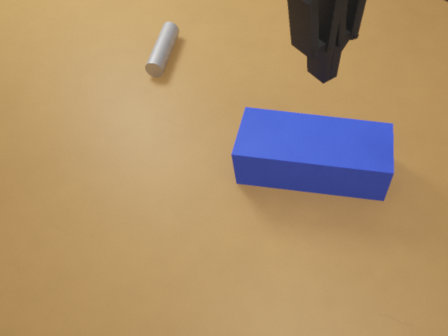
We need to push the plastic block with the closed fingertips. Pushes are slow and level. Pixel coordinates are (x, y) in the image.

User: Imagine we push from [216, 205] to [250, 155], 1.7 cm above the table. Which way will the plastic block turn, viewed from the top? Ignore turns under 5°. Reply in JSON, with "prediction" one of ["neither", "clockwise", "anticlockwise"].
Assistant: {"prediction": "clockwise"}
